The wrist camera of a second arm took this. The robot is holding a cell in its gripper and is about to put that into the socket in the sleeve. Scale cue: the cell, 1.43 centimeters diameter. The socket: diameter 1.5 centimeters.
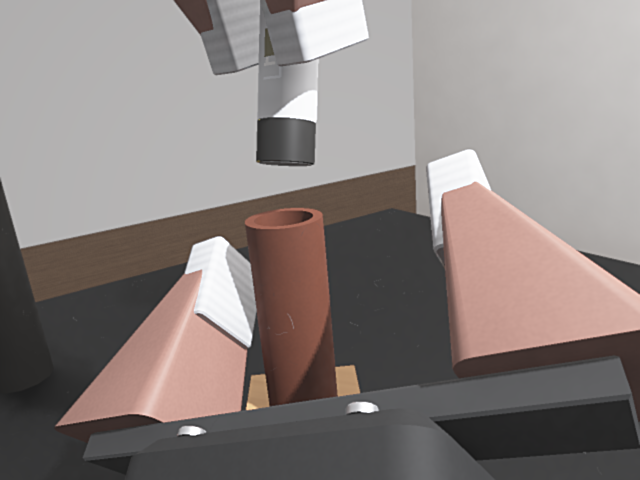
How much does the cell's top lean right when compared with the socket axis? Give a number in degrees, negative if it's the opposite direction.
8

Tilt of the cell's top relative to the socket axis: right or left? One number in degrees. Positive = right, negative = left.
8

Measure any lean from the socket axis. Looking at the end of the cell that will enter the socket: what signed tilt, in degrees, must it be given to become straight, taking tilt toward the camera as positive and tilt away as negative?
-12°

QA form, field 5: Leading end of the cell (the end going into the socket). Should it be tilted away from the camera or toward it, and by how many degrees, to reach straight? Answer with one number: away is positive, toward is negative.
12°
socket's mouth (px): (283, 217)
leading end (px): (285, 164)
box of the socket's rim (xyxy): [254, 210, 313, 226]
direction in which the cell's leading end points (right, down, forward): [-0.04, 1.00, 0.08]
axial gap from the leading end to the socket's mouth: 13.5 mm
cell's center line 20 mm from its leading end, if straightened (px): (276, 78)
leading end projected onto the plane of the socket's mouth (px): (290, 217)
